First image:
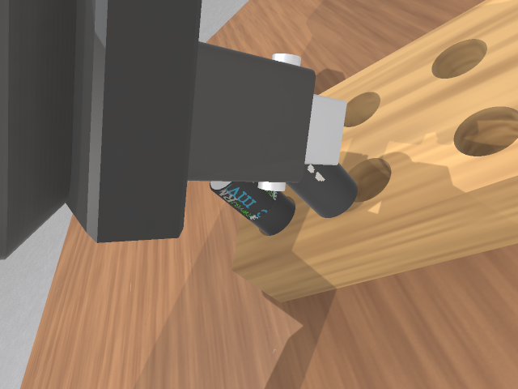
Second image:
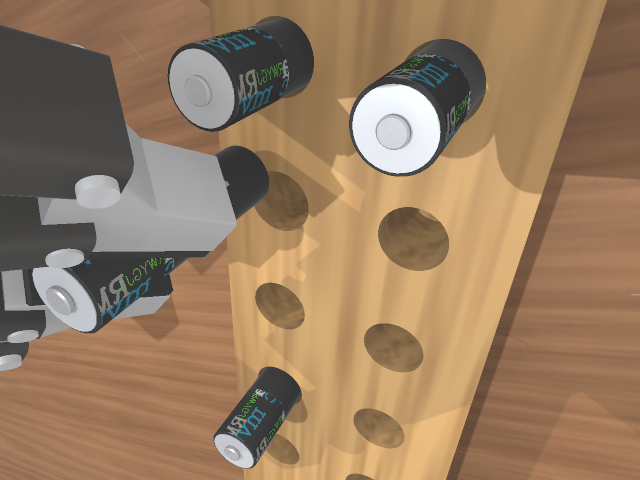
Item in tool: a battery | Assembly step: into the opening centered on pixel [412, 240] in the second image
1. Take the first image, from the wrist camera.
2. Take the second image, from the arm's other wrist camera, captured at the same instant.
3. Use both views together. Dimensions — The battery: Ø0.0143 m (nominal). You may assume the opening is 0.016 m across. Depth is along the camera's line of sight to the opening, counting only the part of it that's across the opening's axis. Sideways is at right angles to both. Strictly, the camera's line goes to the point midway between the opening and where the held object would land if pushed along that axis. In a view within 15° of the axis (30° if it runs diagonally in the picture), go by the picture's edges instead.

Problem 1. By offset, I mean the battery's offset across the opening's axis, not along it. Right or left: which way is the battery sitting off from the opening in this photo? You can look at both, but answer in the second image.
left
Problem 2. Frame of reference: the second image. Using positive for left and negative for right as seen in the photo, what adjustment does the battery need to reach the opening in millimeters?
-37.3 mm
